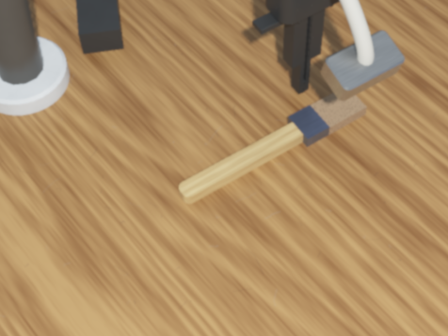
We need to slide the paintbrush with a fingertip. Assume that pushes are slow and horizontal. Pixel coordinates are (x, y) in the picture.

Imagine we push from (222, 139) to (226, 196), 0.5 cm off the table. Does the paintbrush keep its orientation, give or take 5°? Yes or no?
No
